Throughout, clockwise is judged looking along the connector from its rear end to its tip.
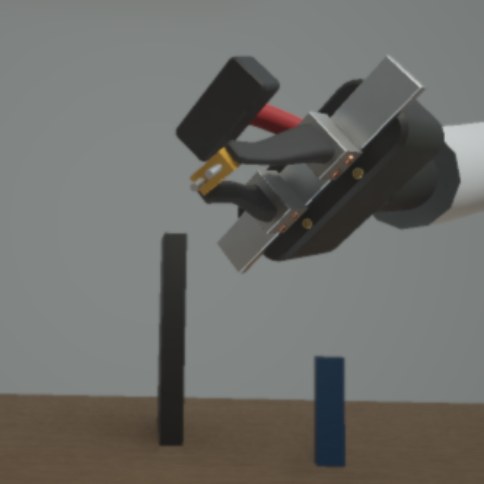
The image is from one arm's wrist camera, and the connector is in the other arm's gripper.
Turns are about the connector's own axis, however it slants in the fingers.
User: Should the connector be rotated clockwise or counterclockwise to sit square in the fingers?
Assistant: Clockwise

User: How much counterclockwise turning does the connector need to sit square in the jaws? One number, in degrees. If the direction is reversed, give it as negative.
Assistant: -9
